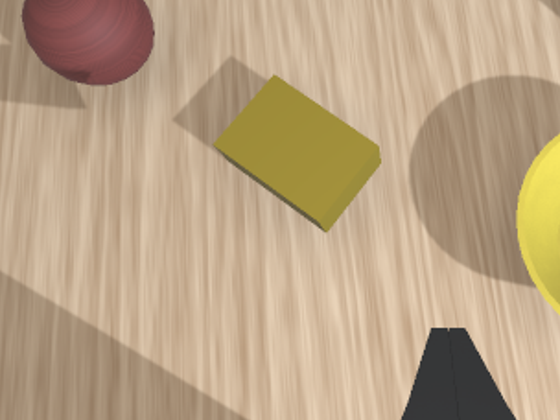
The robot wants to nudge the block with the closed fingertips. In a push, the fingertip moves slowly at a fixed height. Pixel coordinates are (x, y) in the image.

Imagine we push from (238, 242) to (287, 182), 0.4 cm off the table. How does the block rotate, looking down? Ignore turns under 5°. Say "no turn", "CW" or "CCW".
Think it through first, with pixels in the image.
In the image, it goes mostly up.
The center of mass is at (300, 154). Projected to the push's height, it's at (303, 160).
The push's line passes through the center of mass.
Pushing up, through the center of mass, slides it with almost no turn.
Answer: no turn
